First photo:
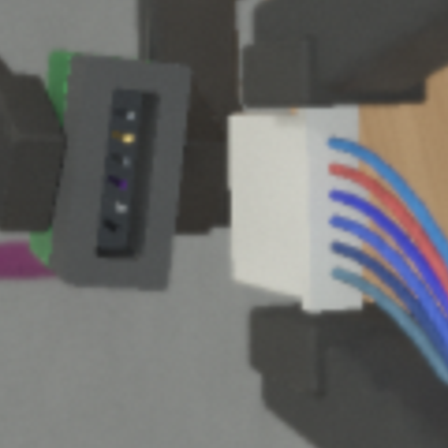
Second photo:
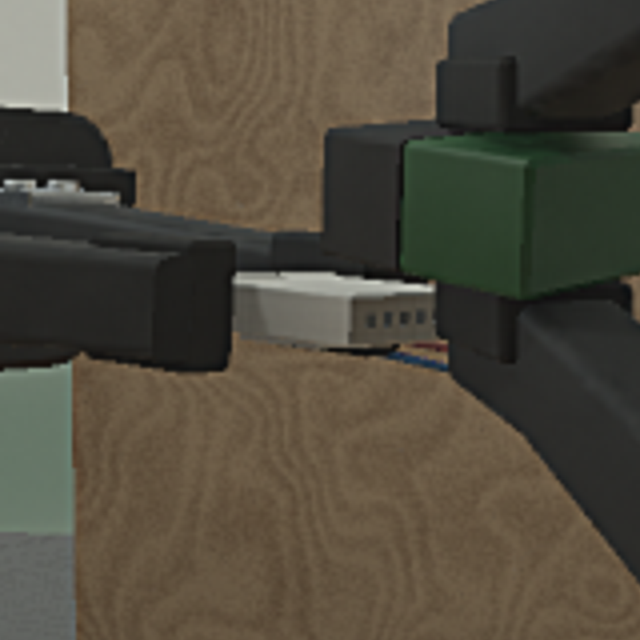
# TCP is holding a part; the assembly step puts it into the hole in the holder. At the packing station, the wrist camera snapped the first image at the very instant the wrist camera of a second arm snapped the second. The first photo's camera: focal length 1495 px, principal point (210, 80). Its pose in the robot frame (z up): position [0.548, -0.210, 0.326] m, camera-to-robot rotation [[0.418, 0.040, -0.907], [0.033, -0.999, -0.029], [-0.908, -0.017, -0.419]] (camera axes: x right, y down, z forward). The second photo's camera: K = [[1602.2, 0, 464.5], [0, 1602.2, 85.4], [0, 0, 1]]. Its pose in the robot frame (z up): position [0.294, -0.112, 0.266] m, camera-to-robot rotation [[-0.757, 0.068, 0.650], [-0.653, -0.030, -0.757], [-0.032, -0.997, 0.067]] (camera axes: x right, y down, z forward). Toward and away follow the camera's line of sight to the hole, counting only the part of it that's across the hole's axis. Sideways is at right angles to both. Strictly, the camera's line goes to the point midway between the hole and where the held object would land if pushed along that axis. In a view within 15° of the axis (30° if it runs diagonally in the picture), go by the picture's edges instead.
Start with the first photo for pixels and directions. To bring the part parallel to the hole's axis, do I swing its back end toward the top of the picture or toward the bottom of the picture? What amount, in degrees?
5° down
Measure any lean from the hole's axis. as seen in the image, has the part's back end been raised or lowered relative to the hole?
it's been raised.
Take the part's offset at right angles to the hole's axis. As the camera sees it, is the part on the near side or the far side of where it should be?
the far side
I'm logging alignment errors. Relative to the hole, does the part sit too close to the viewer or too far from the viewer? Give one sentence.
It sits too far from the viewer.
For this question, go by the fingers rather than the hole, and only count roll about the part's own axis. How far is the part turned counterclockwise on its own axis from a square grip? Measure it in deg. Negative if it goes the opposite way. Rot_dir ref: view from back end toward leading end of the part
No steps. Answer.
0
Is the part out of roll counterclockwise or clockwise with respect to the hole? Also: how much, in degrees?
7° counterclockwise
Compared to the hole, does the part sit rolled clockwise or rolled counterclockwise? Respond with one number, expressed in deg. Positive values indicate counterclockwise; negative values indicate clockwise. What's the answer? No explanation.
+7
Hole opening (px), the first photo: (127, 174)
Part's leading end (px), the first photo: (251, 196)
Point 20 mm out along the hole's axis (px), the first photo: (173, 197)
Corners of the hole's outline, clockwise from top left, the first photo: (112, 87), (160, 92), (142, 260), (94, 257)
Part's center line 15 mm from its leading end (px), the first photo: (308, 204)
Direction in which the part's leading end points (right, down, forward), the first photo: [-0.36, 0.02, 0.93]
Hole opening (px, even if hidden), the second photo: (416, 180)
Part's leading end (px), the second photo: (412, 318)
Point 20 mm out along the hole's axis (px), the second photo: (276, 156)
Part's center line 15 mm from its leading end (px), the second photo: (300, 304)
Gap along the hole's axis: 0.9 mm
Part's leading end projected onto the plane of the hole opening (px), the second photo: (419, 319)
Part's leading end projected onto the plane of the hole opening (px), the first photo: (248, 195)
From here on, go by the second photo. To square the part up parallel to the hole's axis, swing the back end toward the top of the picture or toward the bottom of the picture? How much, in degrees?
6° up
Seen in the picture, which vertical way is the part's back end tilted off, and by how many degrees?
Down, 6°
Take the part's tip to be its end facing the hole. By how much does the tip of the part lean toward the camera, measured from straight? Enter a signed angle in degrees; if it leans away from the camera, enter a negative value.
-3°
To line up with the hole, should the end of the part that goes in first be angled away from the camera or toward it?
toward
